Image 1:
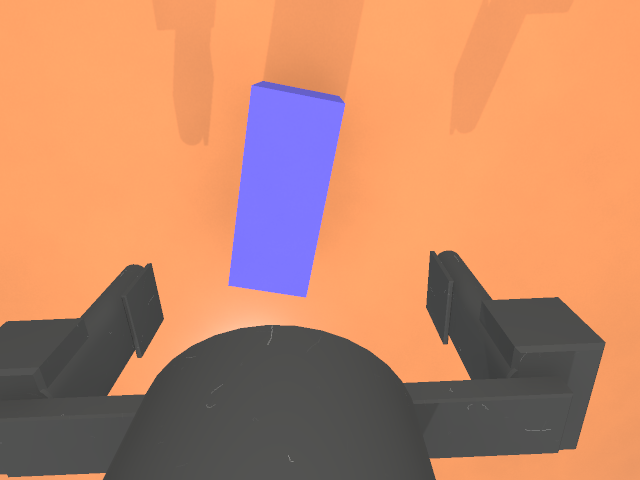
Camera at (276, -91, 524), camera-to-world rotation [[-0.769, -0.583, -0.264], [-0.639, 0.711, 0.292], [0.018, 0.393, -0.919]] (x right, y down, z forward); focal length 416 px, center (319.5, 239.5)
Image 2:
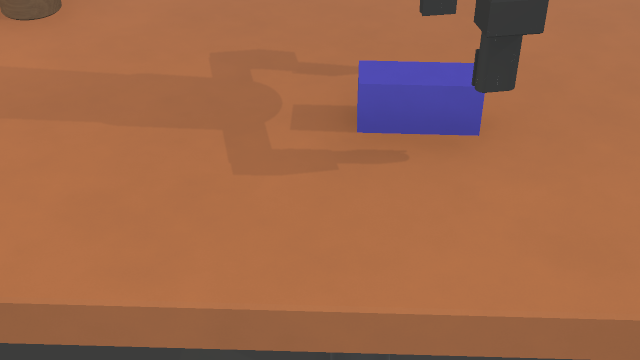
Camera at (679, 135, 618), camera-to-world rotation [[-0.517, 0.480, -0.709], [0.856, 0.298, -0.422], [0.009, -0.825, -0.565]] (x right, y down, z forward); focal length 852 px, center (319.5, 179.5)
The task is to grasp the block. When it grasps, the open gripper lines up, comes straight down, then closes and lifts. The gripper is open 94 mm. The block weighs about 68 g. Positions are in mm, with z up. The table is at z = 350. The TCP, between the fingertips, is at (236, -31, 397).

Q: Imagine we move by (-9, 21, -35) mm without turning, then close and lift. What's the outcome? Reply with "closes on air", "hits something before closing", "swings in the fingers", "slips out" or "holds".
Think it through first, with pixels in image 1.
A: Open fingertips: (179, 294) and (389, 285)
Their height above the table: 12 mm
Way in: clear.
The fingers overlap it by 21 mm from their tips.
They meet a corner or a slope.
That's too steep for friction to hold.
Answer: slips out

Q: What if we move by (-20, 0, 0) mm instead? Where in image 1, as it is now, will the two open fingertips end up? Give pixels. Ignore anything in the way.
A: (206, 321) and (466, 310)

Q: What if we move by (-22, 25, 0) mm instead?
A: (174, 366) and (421, 356)

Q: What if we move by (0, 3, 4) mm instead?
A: (150, 302) and (424, 290)

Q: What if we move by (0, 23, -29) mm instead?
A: (152, 294) and (372, 284)

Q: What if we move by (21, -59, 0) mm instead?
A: (202, 116) and (522, 102)

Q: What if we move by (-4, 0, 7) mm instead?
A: (162, 309) and (442, 297)

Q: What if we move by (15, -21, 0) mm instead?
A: (152, 223) and (441, 210)
